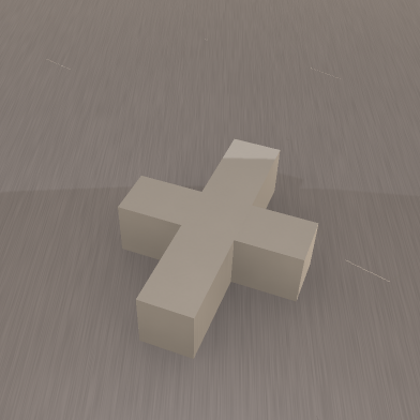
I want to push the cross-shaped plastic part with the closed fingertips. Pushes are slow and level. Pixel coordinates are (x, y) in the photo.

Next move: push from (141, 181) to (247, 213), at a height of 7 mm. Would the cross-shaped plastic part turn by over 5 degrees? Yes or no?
Yes
